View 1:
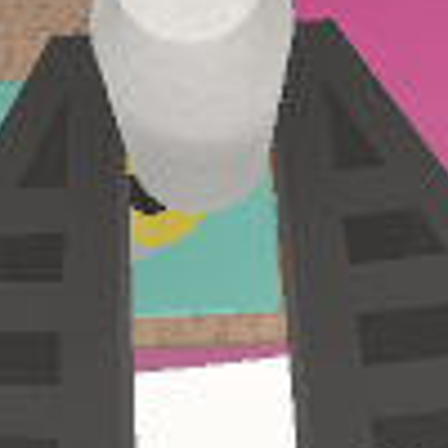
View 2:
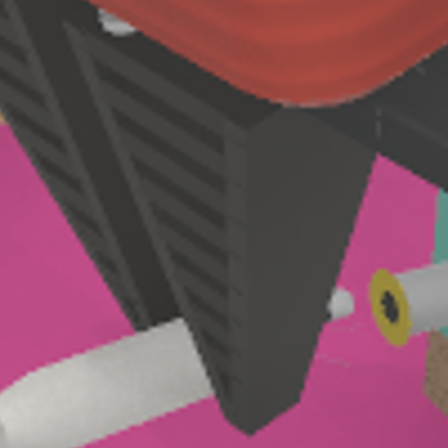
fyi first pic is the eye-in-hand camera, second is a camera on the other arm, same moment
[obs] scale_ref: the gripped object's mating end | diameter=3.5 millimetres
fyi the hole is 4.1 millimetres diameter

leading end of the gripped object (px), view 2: (347,300)
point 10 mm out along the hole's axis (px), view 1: (170,165)
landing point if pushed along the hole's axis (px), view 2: (375,293)
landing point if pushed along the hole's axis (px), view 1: (191,191)
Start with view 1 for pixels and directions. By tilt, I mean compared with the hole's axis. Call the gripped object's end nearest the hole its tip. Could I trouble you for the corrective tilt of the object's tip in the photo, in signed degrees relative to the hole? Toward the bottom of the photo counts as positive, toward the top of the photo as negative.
+2°
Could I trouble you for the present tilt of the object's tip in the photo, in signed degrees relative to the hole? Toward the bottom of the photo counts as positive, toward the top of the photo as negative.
-2°
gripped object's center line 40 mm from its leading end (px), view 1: (193,47)
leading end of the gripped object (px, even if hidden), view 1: (201,181)
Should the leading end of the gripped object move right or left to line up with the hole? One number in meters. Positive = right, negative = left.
-0.0035
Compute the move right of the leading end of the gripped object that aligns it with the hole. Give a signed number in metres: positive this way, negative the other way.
-0.0035
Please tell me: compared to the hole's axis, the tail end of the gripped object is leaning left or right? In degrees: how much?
left, 12°
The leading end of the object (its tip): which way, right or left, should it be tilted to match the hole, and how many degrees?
Left, 12°
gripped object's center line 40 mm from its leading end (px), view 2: (79,400)
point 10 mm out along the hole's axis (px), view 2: (318,325)
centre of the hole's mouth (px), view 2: (390,307)
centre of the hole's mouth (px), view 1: (149,191)
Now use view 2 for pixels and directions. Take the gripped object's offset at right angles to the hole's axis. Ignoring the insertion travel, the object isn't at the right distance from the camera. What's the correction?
Bring it closer to the camera.
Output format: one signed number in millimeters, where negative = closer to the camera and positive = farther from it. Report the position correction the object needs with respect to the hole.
-2.7
